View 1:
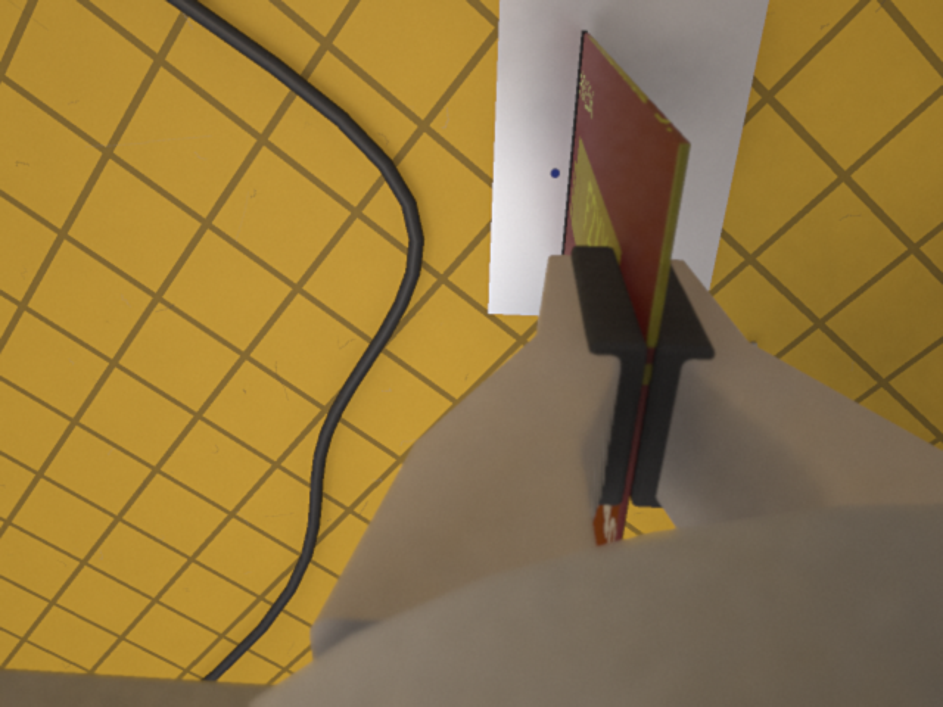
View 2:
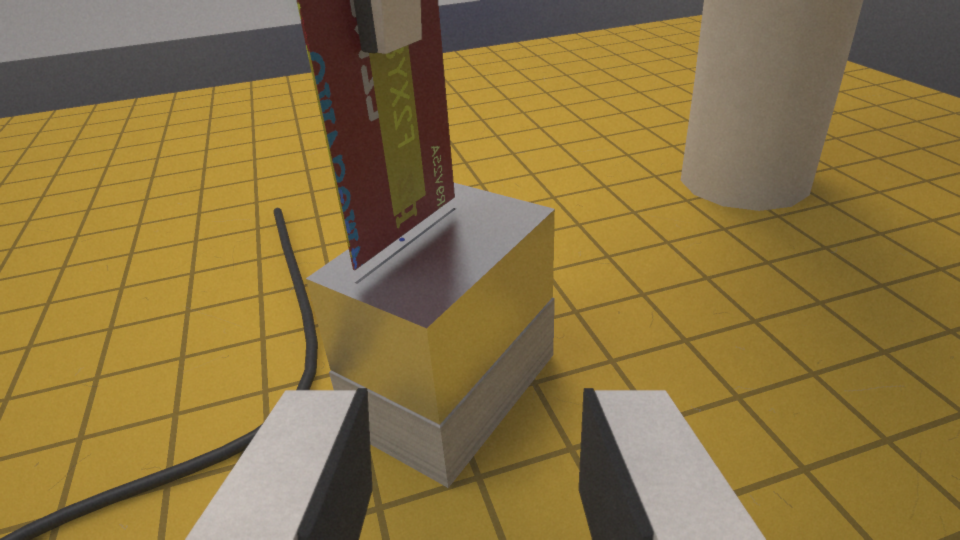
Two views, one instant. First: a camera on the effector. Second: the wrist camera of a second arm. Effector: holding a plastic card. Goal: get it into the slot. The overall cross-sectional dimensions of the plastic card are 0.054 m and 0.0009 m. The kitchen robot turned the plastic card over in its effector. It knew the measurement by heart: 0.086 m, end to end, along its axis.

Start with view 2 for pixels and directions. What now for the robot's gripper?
It's lined up and straight, so slide it straight in.
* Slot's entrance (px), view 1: [571, 173]
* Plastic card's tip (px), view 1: [573, 179]
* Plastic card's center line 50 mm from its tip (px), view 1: [599, 278]
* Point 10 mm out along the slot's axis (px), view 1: [575, 187]
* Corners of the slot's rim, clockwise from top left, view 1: [580, 36], [587, 36], [564, 288], [558, 288]
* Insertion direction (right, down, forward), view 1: [0.05, -0.50, 0.87]
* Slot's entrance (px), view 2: [409, 242]
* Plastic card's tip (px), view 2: [408, 230]
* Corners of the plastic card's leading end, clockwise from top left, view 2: [356, 268], [450, 198], [452, 199], [358, 268]
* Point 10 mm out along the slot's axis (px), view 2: [406, 217]
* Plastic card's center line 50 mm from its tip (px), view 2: [388, 85]
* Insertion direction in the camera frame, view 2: [0.06, 0.82, 0.58]
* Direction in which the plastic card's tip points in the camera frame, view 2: [0.06, 0.82, 0.57]
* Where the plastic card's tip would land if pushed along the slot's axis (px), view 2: [410, 242]
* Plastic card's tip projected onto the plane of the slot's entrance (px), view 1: [571, 172]
